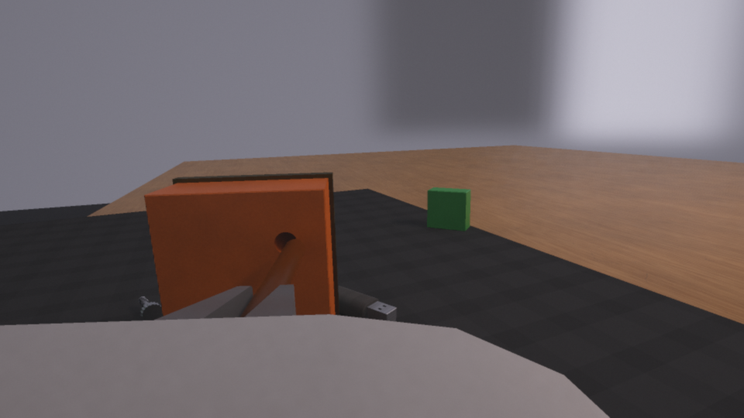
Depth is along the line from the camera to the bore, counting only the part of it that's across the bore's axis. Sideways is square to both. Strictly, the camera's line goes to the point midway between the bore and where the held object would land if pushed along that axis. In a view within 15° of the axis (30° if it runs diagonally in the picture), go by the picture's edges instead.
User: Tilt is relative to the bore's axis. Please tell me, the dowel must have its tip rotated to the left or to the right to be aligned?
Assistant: To the left.

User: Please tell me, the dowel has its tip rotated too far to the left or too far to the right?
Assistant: Too far to the right.

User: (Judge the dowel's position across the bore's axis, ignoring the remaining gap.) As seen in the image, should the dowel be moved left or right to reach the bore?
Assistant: Left

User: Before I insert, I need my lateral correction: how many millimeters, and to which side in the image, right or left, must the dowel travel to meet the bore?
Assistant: 3.9 mm, left

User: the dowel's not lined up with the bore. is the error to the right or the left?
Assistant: to the right
